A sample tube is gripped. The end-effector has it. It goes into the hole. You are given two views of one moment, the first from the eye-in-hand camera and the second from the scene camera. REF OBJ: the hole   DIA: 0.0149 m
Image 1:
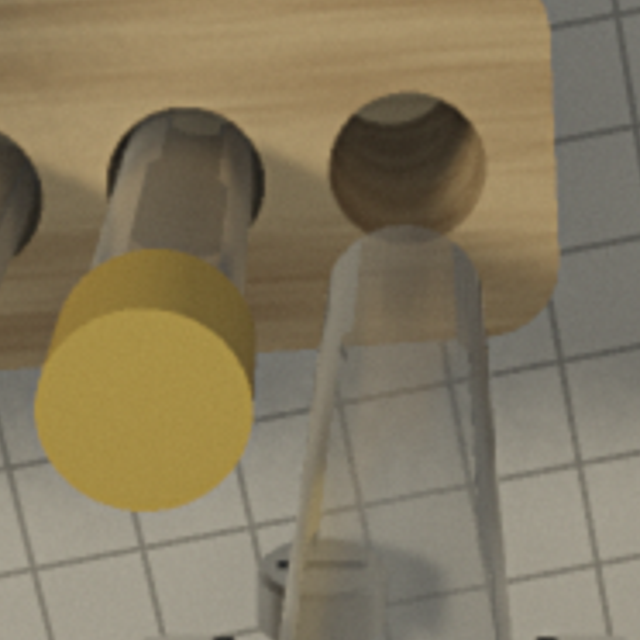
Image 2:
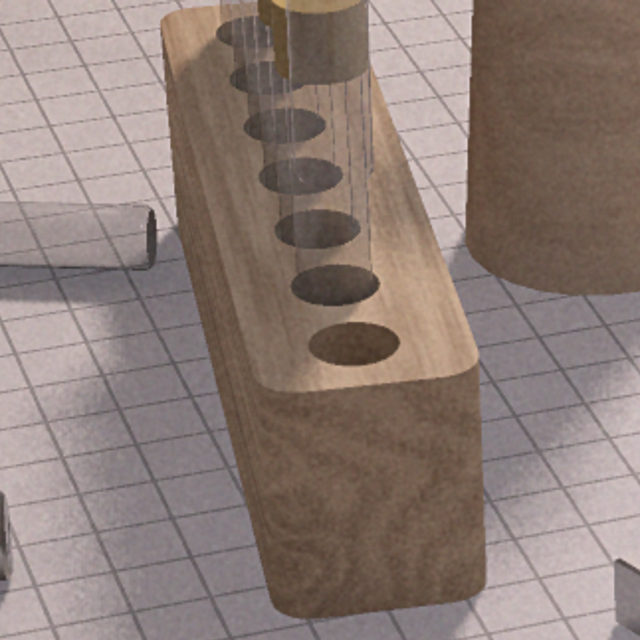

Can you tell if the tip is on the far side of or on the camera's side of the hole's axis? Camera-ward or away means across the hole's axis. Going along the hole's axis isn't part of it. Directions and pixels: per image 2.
far side

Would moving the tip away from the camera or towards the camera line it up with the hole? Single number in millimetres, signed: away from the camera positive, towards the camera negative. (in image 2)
-1.5

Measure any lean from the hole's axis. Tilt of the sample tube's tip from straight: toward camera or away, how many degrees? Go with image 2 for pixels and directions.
Toward, 3.2°

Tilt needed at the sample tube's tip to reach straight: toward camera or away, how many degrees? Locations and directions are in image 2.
Away, 3.2°

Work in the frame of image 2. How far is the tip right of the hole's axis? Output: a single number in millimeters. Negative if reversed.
-1.6

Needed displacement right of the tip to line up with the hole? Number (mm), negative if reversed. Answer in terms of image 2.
1.6

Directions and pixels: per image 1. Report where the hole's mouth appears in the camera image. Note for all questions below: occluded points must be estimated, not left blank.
(407, 168)

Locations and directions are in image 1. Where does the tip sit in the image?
(405, 297)

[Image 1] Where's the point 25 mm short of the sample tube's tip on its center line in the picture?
(401, 419)

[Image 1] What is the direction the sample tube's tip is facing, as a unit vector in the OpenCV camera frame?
[0.02, -0.21, 0.98]

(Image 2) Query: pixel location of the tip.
(334, 174)

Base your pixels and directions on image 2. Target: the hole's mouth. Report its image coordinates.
(354, 343)

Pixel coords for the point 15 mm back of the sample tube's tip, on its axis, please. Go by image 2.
(330, 85)

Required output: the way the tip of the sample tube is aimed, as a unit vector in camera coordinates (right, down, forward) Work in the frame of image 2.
[-0.03, 0.85, 0.52]

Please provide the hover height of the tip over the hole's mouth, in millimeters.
29.8

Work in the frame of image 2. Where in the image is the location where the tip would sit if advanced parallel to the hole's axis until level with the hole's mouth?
(344, 339)

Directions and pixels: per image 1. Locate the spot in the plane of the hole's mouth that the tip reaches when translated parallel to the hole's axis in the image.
(390, 184)

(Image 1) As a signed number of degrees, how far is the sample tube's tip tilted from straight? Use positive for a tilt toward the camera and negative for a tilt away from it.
-1.6°

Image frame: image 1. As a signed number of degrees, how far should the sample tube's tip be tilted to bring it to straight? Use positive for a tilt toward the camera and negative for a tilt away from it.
+1.6°
